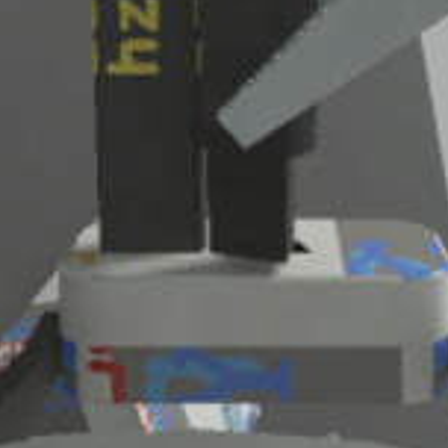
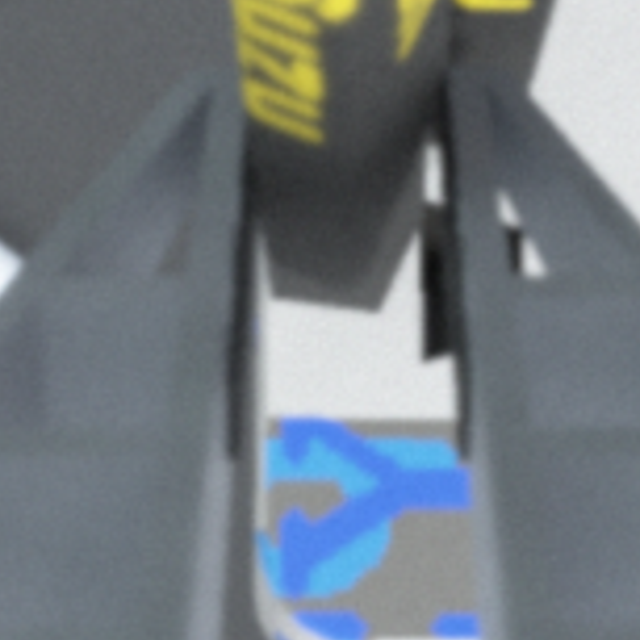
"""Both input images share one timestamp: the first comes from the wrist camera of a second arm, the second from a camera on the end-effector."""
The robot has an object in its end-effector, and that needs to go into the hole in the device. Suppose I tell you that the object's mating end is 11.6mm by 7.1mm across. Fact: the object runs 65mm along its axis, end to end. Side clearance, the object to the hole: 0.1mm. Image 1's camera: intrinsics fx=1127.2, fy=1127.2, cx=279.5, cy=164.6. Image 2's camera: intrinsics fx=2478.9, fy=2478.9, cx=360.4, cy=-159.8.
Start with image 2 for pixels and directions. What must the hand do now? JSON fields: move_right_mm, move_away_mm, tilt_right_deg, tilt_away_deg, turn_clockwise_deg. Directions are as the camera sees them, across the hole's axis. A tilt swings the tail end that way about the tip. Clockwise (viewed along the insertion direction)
{"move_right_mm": 8.4, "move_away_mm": 0.0, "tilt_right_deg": 3, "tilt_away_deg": 1, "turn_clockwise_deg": -24}
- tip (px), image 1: [258, 251]
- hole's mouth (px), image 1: [272, 247]
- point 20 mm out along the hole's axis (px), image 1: [272, 107]
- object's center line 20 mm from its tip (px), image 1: [257, 105]
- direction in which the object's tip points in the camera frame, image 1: [0.00, 0.97, 0.24]
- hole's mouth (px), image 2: [472, 280]
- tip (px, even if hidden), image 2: [354, 246]
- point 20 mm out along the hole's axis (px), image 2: [501, 180]
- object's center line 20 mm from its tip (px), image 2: [353, 142]
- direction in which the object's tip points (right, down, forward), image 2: [0.00, 0.46, 0.89]
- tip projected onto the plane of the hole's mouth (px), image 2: [353, 254]
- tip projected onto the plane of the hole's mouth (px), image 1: [258, 263]

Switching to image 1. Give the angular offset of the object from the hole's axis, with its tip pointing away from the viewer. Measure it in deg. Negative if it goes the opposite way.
3

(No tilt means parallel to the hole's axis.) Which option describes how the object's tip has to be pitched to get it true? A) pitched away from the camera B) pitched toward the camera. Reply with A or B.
B

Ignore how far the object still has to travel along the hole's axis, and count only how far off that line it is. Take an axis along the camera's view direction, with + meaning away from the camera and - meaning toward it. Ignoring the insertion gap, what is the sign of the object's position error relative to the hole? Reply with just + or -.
-

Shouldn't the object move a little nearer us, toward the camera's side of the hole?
No
